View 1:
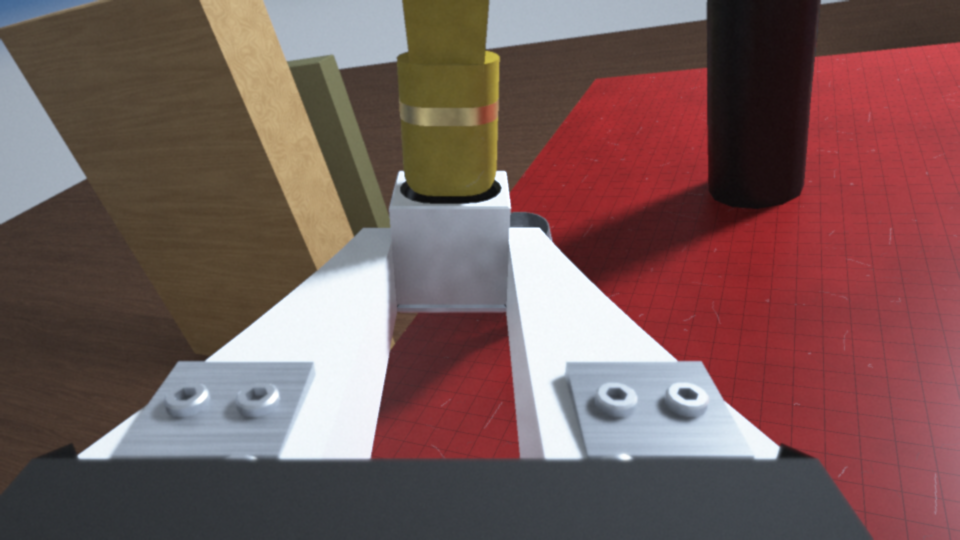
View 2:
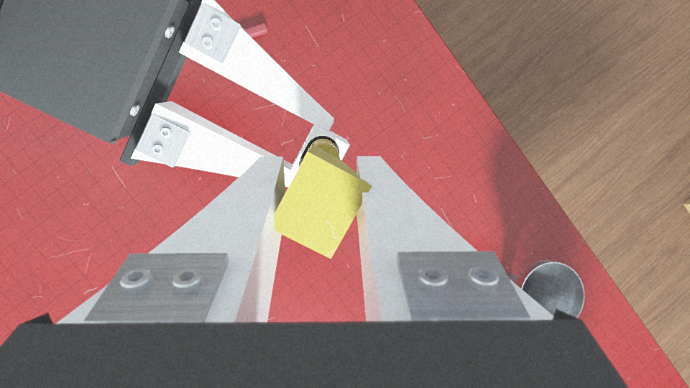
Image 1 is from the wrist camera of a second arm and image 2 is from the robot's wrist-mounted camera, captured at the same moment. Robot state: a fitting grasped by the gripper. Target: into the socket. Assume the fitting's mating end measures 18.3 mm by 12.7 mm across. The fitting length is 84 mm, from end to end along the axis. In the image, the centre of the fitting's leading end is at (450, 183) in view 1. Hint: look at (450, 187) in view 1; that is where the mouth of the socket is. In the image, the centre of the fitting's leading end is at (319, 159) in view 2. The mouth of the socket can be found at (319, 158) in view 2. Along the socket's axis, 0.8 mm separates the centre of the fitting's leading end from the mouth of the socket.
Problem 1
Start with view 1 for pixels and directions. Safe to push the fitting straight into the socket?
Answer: Yes. It's lined up and straight, so push it straight in.
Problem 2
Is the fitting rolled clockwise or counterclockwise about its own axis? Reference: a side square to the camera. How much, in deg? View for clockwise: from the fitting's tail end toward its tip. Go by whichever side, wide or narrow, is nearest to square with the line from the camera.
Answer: Clockwise, 1.9 degrees
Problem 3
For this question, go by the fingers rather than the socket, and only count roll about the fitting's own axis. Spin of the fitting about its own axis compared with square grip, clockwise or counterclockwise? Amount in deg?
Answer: Clockwise, 28.7 degrees
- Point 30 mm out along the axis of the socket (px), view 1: (448, 29)
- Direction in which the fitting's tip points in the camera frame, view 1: [0.00, 0.85, 0.53]
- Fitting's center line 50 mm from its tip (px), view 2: (319, 180)
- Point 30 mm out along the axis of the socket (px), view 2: (319, 169)
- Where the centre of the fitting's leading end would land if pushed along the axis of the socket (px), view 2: (319, 158)
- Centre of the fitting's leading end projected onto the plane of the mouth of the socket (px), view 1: (450, 187)
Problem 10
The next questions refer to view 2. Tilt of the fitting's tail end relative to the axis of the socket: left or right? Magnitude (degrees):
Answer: Right, 0.1 degrees
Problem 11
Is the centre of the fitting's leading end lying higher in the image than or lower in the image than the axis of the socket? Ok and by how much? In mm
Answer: 0.0 mm
